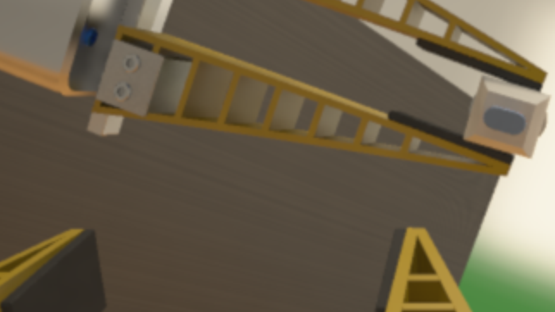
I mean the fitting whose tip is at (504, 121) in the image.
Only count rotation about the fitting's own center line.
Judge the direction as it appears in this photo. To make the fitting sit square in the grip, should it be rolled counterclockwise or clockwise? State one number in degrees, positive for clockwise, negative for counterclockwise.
4.5
